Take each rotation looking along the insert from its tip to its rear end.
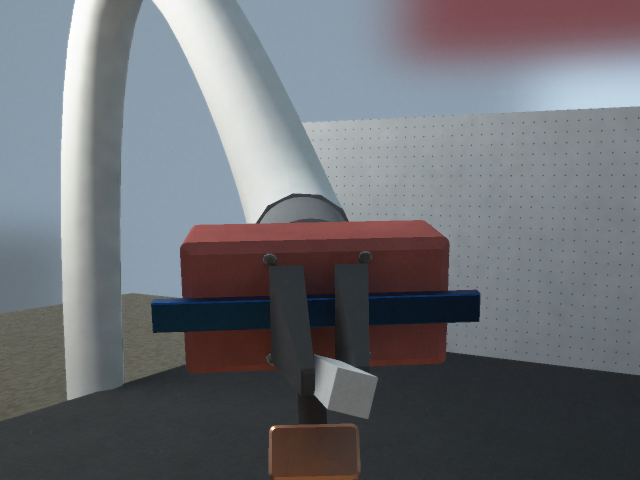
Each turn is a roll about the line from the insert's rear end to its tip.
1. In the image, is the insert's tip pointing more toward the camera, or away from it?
Toward

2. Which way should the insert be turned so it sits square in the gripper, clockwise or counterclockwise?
Counterclockwise
